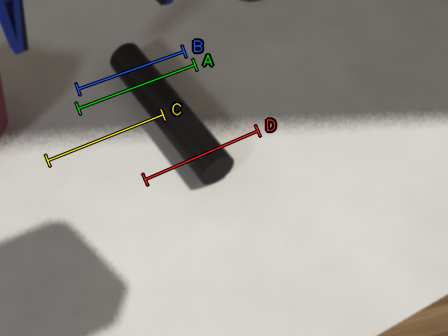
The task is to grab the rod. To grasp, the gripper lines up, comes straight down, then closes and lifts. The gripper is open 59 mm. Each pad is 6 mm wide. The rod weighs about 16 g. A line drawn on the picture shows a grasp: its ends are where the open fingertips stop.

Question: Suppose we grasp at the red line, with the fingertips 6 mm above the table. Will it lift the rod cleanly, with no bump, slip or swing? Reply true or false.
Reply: true
